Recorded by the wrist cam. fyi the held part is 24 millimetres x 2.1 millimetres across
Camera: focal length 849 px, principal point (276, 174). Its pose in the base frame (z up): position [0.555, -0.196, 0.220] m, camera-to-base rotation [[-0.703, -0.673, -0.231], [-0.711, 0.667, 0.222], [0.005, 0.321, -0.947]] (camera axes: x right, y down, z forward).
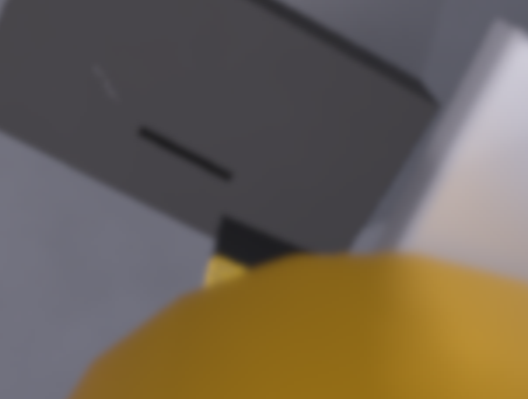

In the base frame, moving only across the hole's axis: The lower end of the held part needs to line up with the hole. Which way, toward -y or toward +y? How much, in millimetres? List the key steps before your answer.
Move to the right ≈ -21.8 mm, along [-0.80, -0.59, 0.00]
Move away from the viewer ≈ -1.5 mm, along [-0.59, 0.80, 0.00]
y: -21.8 × -0.59 + -1.5 × 0.8 = 11.7 mm
=> +y, 11.7 mm
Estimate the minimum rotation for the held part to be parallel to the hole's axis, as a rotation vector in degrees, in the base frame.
[1, 0, 0]
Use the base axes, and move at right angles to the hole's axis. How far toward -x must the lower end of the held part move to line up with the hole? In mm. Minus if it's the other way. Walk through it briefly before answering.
Move to the right ≈ -21.8 mm, along [-0.80, -0.59, 0.00]
Move away from the viewer ≈ -1.5 mm, along [-0.59, 0.80, 0.00]
x: -21.8 × -0.8 + -1.5 × -0.59 = 18.3 mm
=> -18.3
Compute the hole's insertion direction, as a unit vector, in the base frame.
[0.00, 0.00, -1.00]
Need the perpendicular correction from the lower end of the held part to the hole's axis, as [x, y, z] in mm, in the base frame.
[18.5, 11.7, 0.0]
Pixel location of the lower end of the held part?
(277, 242)
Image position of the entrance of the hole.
(185, 154)
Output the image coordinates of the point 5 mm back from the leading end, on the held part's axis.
(277, 253)
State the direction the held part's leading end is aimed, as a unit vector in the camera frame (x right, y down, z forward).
[0.01, -0.33, 0.94]
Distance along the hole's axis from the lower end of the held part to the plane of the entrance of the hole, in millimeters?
Can't tell exactly at this size: probably 36 to 58 mm. A closer look would settle it.
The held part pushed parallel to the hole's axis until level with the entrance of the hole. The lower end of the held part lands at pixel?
(276, 173)
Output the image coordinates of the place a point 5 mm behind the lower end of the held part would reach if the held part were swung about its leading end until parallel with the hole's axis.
(277, 252)
